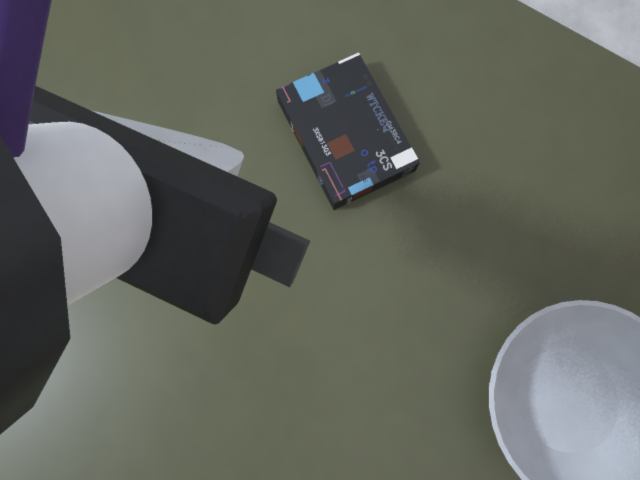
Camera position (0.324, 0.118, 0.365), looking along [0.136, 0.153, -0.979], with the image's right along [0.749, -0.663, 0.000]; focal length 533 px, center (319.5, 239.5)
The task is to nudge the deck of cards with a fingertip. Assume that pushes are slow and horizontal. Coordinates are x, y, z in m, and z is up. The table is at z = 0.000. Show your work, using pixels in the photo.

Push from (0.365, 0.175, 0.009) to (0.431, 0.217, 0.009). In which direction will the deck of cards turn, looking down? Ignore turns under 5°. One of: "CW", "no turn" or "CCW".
Center of mass: (346, 131)
Path: (309, 246) to (341, 142)
Looking along the push, its line passes 0.001 m left of the center of mass.
The fingertip meets that side 47° from head-on, so it slides along it, and the force ends up right of the center of mass.
That turns it counterclockwise.
Answer: CCW
